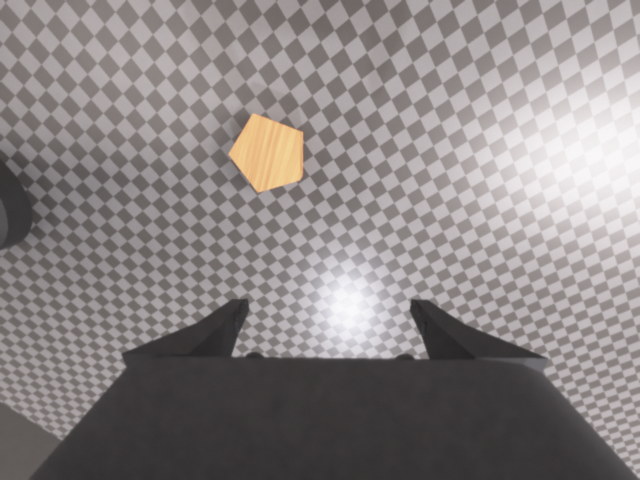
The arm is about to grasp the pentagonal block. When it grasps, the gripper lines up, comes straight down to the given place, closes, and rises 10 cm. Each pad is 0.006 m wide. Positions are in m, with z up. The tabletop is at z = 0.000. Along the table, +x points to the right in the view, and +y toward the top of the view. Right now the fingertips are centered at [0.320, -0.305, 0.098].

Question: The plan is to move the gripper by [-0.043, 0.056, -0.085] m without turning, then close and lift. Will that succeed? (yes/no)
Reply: yes

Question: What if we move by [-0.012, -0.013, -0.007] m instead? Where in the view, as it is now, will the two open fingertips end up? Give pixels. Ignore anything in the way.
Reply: [231, 317] and [376, 317]

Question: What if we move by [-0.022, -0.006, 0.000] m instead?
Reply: [201, 315] and [357, 316]

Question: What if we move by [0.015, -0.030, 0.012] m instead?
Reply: [282, 378] and [445, 381]
